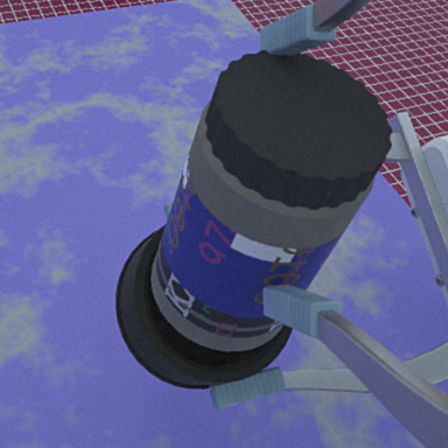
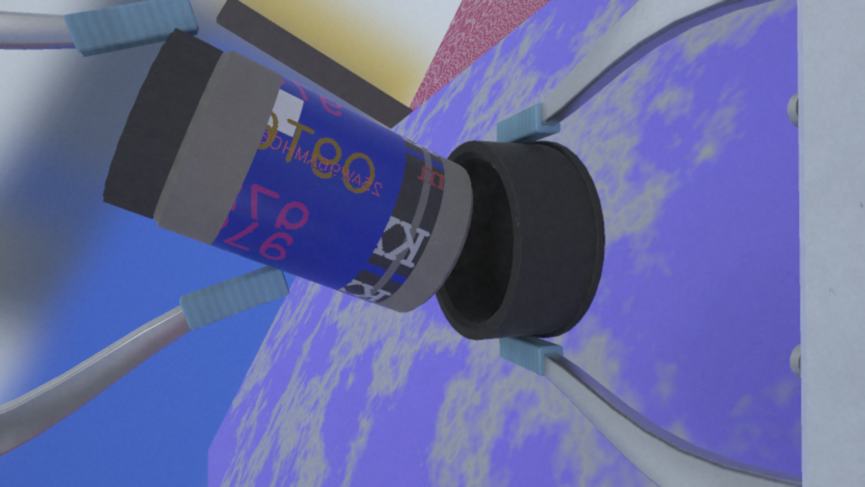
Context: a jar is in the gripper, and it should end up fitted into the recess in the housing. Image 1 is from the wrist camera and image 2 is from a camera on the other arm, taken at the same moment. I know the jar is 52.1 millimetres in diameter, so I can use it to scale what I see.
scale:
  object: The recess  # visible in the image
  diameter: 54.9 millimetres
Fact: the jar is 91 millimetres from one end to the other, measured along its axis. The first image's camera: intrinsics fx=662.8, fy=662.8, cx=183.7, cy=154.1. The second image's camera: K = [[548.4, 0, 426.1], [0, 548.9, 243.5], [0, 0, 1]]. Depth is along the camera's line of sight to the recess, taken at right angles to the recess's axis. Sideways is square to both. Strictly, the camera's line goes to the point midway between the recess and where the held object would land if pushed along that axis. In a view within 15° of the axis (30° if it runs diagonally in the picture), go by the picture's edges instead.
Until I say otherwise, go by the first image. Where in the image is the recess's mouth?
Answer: (218, 291)
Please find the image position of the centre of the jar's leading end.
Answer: (220, 287)
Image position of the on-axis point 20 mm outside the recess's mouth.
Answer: (237, 283)
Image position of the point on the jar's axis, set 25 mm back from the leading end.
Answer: (238, 248)
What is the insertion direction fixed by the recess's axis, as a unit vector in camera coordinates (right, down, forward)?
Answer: [-0.28, 0.34, 0.89]
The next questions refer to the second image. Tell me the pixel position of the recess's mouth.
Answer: (466, 240)
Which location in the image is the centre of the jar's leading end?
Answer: (430, 239)
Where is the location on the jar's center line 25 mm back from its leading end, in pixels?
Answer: (363, 210)
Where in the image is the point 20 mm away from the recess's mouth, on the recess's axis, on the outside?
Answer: (410, 241)
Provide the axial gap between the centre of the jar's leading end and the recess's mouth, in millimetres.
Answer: 11.7 mm
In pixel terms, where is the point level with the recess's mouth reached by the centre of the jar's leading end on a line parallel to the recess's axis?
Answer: (461, 239)
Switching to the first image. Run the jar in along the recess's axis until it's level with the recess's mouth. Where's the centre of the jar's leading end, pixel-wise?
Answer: (210, 292)
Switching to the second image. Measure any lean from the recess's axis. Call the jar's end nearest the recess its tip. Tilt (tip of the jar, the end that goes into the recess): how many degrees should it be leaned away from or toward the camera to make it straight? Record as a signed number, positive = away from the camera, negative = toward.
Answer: -2°
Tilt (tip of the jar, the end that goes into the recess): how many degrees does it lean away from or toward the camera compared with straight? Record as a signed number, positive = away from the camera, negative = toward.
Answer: 2°
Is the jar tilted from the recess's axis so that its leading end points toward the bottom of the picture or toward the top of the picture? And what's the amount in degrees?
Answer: down, 22°
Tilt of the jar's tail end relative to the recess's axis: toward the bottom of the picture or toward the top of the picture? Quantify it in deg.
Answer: up, 22°
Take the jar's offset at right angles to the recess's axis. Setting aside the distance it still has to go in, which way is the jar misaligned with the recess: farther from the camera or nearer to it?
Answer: Farther
